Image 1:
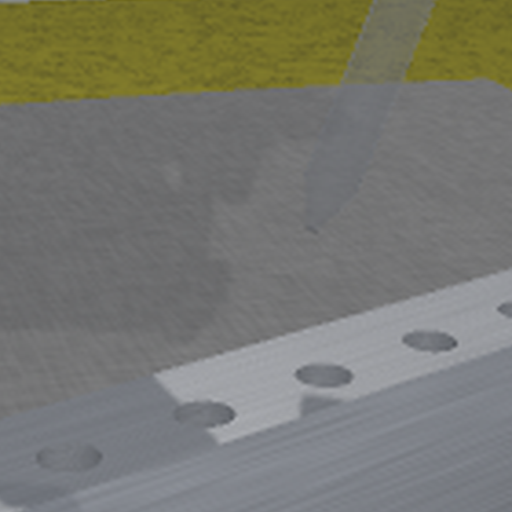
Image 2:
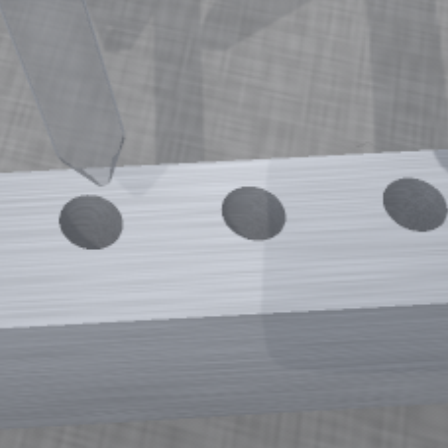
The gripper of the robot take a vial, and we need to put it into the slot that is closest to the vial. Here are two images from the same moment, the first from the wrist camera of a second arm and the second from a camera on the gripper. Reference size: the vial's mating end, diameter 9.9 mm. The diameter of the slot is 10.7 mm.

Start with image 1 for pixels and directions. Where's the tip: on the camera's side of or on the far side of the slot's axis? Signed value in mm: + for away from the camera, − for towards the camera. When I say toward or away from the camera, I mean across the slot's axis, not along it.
+7.3

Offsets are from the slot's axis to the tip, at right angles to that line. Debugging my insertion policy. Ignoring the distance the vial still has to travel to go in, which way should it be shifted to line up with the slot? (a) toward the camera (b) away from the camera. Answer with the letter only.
a

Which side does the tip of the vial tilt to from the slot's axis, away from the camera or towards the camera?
Towards

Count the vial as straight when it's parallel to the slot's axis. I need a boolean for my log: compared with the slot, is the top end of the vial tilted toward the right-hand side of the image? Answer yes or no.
yes
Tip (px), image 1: (311, 229)
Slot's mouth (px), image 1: (324, 375)
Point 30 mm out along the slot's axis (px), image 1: (332, 217)
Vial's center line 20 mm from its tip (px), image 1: (353, 126)
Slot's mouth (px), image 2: (91, 221)
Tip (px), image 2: (102, 179)
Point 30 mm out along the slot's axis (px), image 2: (116, 115)
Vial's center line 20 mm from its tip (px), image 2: (70, 85)
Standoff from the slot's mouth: 25.2 mm
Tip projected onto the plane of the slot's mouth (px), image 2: (83, 263)
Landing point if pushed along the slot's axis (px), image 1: (306, 358)

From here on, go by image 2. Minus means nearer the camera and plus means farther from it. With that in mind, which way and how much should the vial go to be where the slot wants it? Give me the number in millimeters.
+8.1 mm
